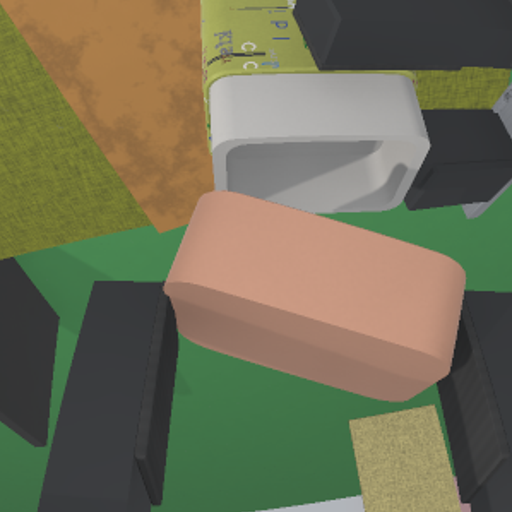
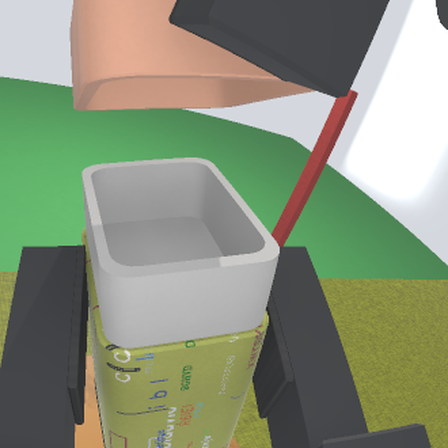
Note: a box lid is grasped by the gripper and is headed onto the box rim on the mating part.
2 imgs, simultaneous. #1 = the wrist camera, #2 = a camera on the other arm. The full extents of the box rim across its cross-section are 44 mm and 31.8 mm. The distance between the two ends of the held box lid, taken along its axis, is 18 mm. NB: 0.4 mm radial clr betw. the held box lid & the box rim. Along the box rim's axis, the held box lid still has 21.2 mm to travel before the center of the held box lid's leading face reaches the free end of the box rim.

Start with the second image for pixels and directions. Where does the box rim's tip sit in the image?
[168, 203]

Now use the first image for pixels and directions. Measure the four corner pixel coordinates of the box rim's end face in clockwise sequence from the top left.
[210, 140], [436, 135], [397, 210], [217, 218]

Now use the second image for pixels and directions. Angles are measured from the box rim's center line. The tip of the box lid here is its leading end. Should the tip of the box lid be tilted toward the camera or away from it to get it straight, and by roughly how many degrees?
Away from the camera, 21°

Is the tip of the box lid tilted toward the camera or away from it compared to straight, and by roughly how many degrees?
Toward the camera, 21°

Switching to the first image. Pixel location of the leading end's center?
[323, 266]

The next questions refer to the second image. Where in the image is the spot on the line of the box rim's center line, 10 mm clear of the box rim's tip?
[170, 157]

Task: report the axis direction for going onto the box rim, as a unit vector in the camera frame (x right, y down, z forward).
[0.02, 0.80, 0.59]

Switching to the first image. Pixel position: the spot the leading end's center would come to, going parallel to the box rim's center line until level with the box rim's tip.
[311, 174]

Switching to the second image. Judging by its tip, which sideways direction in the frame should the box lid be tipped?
Left

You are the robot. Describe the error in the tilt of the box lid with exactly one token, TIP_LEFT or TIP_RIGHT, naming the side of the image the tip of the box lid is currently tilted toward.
TIP_RIGHT

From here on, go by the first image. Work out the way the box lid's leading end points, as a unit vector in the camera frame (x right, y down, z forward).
[0.29, -0.90, 0.32]

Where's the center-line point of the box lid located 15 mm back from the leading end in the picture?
[303, 337]

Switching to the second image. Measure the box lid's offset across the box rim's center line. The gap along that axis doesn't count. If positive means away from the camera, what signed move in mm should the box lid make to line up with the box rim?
-2.2 mm

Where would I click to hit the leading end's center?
[180, 97]

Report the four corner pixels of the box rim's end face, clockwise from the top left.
[80, 165], [207, 156], [289, 258], [102, 280]

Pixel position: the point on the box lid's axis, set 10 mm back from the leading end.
[177, 44]

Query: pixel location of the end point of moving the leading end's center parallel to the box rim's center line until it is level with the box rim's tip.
[176, 198]

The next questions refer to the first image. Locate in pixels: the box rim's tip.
[317, 179]

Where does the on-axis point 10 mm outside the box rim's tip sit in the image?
[323, 220]
